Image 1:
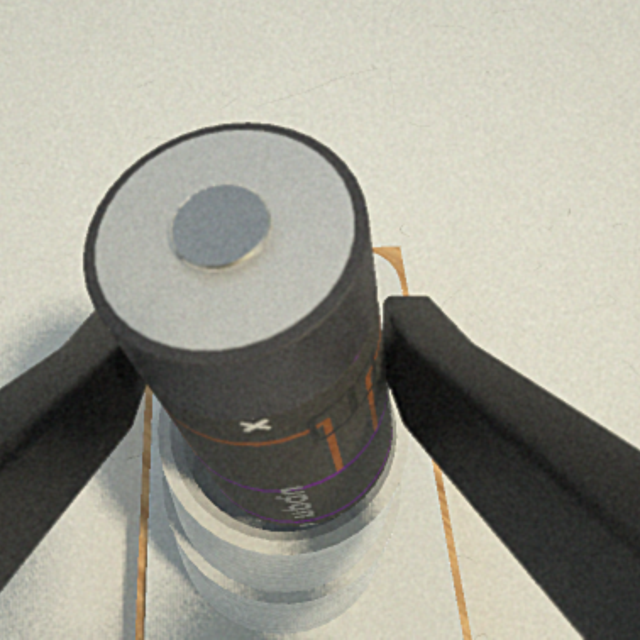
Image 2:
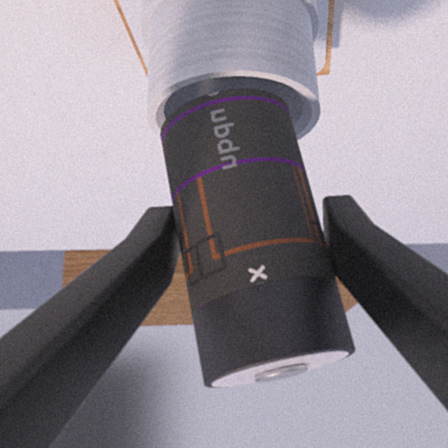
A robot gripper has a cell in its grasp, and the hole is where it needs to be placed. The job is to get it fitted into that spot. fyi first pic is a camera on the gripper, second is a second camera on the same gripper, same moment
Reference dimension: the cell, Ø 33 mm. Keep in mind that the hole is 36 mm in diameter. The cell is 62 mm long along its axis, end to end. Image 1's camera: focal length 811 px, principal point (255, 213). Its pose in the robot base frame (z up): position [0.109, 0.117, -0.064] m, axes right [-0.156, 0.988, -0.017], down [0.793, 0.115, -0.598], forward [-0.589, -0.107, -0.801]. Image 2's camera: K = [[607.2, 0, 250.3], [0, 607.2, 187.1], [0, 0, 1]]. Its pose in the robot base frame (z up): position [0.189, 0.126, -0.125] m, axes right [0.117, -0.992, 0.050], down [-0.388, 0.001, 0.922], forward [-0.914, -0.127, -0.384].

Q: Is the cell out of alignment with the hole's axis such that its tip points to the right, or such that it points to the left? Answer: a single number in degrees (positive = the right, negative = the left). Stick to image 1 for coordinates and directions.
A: 9
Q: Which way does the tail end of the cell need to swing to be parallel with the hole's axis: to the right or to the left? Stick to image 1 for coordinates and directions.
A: right
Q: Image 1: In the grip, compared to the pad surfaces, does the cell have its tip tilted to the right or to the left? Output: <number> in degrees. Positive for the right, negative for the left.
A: 9
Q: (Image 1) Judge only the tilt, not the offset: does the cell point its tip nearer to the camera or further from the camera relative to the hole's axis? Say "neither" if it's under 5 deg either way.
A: neither
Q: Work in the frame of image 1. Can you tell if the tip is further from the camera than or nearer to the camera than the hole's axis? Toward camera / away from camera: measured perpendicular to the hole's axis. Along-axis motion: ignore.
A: nearer
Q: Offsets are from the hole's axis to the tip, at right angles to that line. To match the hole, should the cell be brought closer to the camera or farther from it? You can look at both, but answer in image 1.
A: Farther
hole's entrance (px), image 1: (282, 423)
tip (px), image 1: (296, 427)
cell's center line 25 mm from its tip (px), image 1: (273, 366)
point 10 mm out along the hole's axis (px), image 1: (283, 400)
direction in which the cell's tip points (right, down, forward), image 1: [0.18, 0.58, 0.80]
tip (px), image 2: (225, 125)
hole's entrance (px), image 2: (234, 119)
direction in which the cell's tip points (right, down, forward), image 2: [-0.21, -0.89, 0.40]
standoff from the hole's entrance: 2.6 mm
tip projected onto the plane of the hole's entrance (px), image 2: (224, 116)
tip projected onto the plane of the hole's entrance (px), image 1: (296, 433)
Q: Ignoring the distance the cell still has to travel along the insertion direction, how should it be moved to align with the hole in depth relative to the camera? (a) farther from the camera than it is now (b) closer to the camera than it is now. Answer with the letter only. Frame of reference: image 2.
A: a
